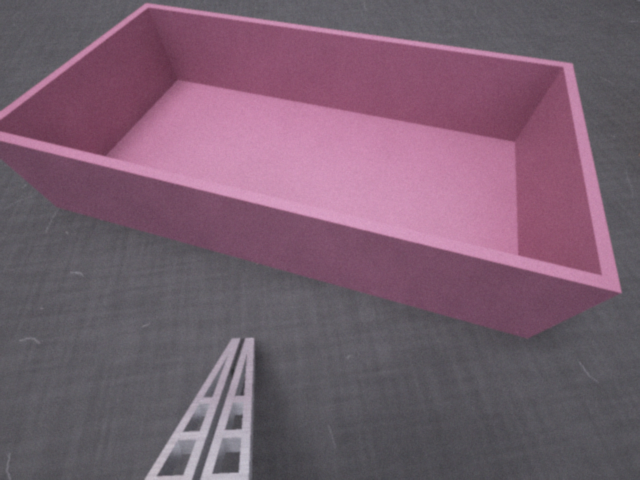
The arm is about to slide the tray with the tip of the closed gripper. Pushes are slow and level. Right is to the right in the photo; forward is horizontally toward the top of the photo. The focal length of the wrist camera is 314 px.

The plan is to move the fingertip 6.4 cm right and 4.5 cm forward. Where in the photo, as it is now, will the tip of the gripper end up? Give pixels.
(403, 237)

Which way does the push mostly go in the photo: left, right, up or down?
right

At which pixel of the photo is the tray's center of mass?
(301, 151)

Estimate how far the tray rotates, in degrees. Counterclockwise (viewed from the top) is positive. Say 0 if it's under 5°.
15
